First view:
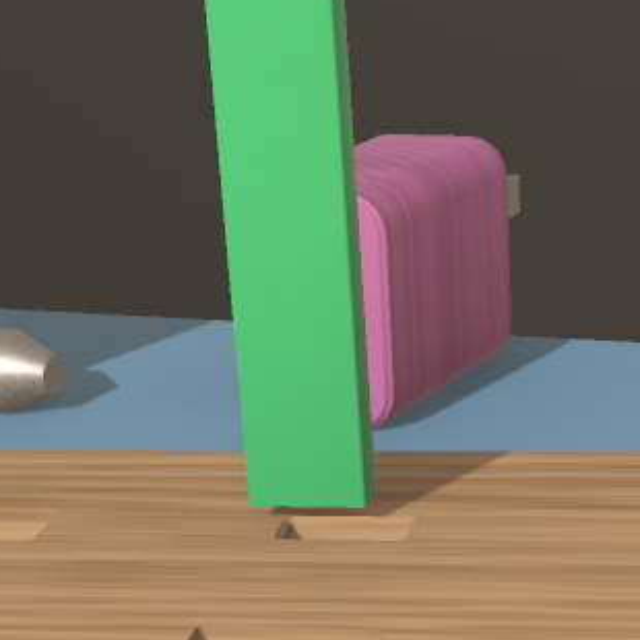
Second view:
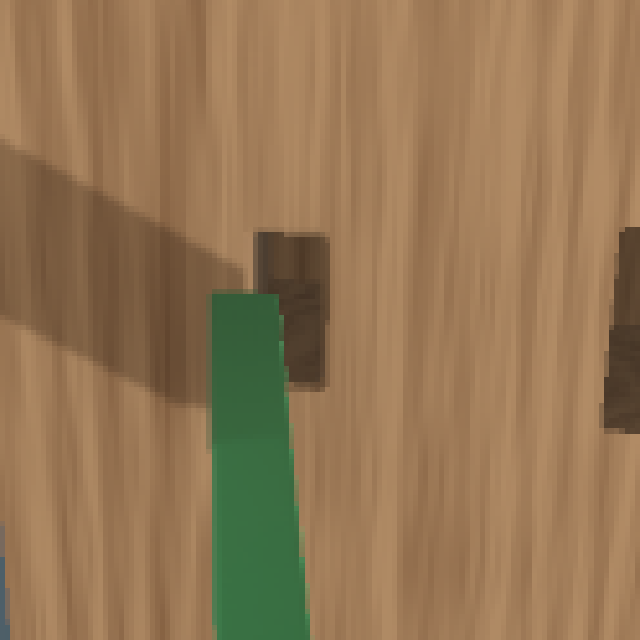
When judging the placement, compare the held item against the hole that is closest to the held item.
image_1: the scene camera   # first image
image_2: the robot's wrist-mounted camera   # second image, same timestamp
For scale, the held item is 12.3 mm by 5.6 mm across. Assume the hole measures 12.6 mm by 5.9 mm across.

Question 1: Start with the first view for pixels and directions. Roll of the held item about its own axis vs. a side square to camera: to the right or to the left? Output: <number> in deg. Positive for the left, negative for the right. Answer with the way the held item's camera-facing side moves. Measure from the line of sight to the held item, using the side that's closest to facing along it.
+13.6

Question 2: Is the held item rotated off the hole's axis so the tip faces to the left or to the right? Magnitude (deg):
0.8° right

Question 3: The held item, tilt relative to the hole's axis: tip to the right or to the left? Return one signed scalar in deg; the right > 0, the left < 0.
+0.8

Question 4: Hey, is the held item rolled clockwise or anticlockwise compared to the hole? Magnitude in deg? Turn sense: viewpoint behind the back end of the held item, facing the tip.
0.7° clockwise

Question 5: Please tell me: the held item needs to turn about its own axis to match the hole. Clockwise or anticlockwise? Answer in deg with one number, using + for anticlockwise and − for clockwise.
+0.7
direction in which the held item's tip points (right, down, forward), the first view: [0.12, 0.90, 0.43]

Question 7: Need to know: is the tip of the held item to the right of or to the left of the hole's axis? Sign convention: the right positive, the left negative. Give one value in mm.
-3.1

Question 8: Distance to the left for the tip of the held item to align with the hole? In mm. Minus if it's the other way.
-3.1
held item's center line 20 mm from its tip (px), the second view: (248, 459)
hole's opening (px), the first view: (345, 528)

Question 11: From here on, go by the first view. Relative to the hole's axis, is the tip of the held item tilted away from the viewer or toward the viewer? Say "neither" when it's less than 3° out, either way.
away

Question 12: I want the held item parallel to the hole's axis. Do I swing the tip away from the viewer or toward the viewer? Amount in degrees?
4.8° toward
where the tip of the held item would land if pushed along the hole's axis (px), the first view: (313, 516)
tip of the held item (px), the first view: (312, 495)
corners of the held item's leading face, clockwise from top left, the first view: (260, 483), (376, 485), (366, 507), (248, 505)
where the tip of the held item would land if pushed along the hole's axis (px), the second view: (245, 355)
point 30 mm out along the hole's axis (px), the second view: (266, 452)

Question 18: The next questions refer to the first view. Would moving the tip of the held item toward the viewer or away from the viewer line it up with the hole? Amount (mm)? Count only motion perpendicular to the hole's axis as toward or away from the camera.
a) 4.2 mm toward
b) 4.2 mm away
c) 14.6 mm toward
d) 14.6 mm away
a

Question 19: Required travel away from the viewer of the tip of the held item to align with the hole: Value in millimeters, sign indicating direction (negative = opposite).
-4.2
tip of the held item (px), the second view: (243, 365)
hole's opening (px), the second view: (287, 312)
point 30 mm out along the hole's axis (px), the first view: (329, 239)
